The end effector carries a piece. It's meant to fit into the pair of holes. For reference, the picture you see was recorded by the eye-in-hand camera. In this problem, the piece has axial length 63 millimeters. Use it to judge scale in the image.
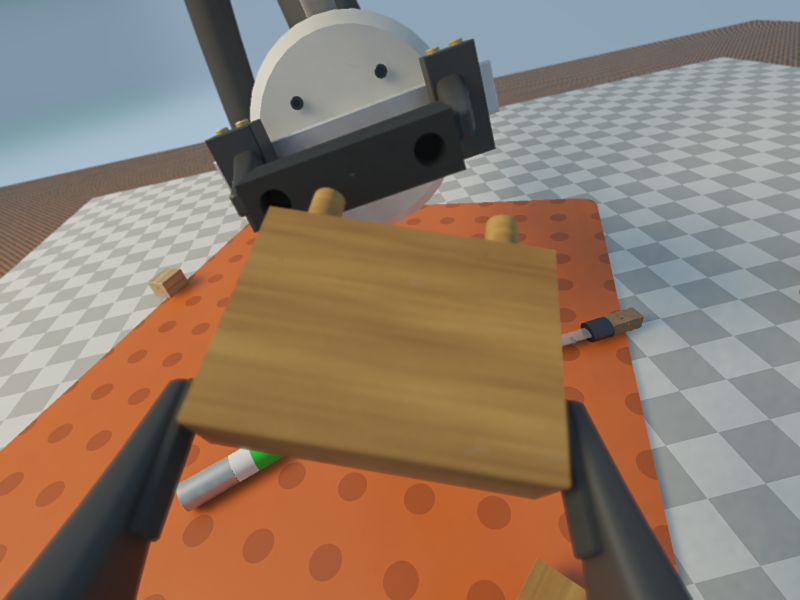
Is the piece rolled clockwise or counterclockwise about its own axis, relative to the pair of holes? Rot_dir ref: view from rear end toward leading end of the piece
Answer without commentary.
clockwise
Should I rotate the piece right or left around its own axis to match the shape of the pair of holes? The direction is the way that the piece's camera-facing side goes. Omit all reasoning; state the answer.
left
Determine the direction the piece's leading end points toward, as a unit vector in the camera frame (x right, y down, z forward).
[0.15, -0.84, 0.53]
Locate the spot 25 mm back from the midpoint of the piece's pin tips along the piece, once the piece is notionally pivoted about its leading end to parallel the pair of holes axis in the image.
(426,248)
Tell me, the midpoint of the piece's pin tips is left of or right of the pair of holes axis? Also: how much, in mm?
16.7 mm right
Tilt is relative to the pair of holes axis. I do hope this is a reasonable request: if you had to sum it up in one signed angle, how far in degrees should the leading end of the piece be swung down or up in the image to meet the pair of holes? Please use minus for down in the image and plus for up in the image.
-28°
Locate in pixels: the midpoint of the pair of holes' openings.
(351,178)
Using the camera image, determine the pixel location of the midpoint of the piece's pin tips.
(415,211)
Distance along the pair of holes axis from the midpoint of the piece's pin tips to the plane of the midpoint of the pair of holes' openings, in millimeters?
Can't tell exactly when looking along the axis: roughly 8 to 20 mm. A side view would settle it.
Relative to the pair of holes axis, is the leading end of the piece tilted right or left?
right
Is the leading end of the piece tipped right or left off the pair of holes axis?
right
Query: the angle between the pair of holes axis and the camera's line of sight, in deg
14
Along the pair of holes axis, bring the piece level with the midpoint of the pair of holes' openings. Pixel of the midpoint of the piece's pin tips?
(412,199)
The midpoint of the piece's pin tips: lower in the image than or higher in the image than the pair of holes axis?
lower
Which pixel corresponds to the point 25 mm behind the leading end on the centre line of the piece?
(401,290)
